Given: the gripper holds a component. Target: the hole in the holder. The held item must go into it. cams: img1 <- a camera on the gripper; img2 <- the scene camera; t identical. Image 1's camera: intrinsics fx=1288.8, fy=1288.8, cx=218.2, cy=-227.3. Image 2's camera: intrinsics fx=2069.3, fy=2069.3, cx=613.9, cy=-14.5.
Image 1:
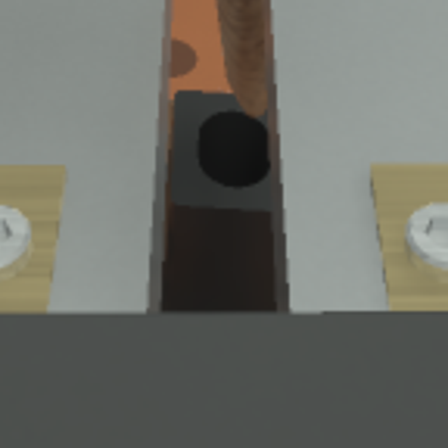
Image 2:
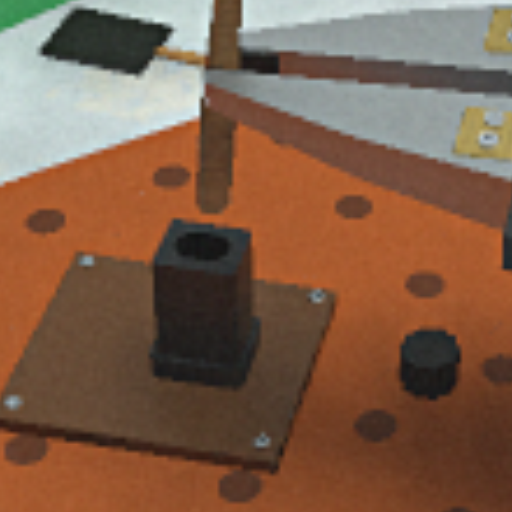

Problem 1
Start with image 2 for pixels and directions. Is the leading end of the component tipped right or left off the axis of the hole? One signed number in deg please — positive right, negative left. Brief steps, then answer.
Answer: Leading end at (211, 209)
50 mm back along its center line: (220, 96)
If it were straight, that would be at (207, 69)
The difference has a component of 11.9 px right
At about 3.73 px/mm, that's 11.9 / 3.73 = 3.2 mm
Its rear end leans asin(3.2 / 50) = 4° that way, so its leading end points left
So: -4
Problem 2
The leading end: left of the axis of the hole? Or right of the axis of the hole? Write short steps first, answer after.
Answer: Leading end at (211, 209), hole at (202, 246)
Gap along the axis ≈ 13.6 mm
Pushed straight in, it lands at (213, 245)
Its miss has a component of 10.8 px right
Scale that way ≈ 3.5 px/mm
Offset = 10.8 / 3.5 = 3.1 mm
So: right
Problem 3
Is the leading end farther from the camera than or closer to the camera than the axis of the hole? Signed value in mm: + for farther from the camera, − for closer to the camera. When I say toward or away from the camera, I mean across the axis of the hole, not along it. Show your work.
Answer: Image 2: leading end at (211, 209), hole at (202, 246)
Image 1: leading end at (251, 101), hole at (234, 148)
Let g be the gap along the axis, d the offset away from image 2's camera, and s the offset to the right in image 2
s ≈ 3.1 mm
In image 2 it looks 10.4 mm out along the axis: 0.75 g + 0.66 d = 10.4
In image 1 it looks 1.6 mm across the axis (right is positive): 0.9 d + 0.43 s = 1.6
Solving: g = 13.6 mm, d = 0.3 mm
So: 0.3
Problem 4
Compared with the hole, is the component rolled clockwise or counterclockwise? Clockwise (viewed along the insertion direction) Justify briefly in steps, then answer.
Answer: Across its leading end, its midline runs from (201, 210) to (222, 208)
Matched to the hole, that would run from (201, 206) to (222, 211)
So it's rolled about 22° counterclockwise
So: counterclockwise
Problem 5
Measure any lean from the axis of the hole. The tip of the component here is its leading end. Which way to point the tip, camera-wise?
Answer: Toward the camera.
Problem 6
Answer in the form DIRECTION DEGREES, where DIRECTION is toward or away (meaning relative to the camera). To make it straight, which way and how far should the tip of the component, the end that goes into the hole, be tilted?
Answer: toward 12
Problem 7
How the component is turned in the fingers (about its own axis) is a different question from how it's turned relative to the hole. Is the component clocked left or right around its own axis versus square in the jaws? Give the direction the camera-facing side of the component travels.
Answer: right
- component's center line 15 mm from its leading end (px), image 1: (244, 38)
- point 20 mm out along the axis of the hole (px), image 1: (247, 57)
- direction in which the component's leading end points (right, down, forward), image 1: [0.09, 0.78, 0.62]
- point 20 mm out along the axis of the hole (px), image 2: (200, 193)
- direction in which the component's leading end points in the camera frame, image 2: [-0.18, 0.69, 0.70]
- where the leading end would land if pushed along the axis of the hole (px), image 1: (242, 161)
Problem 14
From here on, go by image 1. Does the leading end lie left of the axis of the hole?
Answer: no
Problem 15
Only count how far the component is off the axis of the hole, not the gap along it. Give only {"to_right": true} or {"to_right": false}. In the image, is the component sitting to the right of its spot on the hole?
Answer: {"to_right": true}
